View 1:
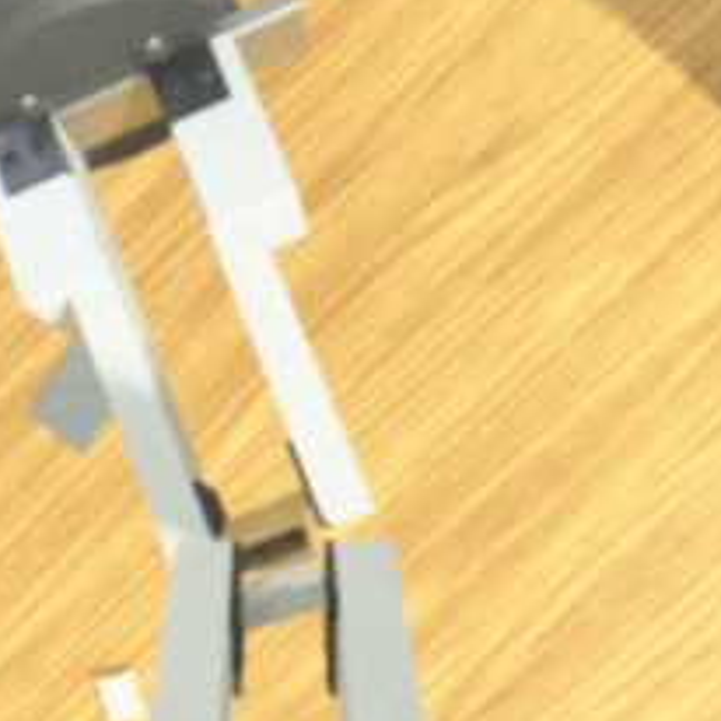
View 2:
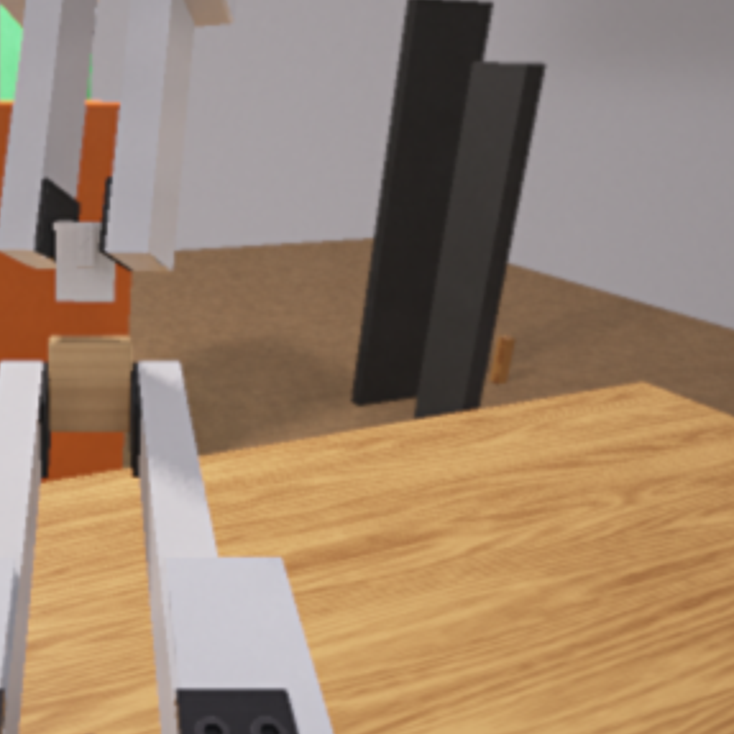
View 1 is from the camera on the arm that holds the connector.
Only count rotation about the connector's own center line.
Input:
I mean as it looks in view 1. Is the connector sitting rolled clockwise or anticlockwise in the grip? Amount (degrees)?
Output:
Anticlockwise, 17°
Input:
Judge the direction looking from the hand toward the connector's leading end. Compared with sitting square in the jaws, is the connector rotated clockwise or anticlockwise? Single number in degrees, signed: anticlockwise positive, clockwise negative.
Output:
17
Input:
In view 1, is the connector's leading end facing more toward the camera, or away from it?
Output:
Away
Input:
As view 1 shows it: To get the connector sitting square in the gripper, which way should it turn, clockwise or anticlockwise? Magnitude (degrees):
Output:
Clockwise, 17°
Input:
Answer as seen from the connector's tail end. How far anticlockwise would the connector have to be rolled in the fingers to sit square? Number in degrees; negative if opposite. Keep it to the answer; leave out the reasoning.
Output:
-17
